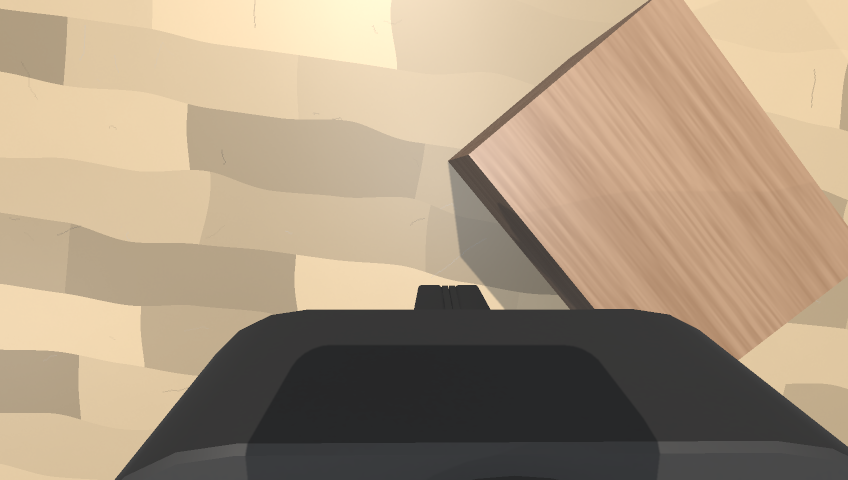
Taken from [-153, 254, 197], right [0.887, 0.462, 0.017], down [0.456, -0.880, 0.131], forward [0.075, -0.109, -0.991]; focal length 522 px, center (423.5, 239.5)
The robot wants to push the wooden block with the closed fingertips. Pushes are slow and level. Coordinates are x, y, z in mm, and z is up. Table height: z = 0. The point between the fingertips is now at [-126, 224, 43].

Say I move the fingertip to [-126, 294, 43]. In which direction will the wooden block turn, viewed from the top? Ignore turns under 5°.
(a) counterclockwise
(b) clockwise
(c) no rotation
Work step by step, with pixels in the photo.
The push goes from [448, 302] to [560, 90].
In the photo, it goes mostly up.
The center of mass is at [611, 198]. Projected to the push's height, it's at [617, 199].
The push's line passes left of the center of mass.
Pushing up, left of the center of mass, turns it clockwise.
Answer: b

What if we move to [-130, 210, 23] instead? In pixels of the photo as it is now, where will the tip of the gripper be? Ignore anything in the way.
[416, 317]

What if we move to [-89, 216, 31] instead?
[534, 364]
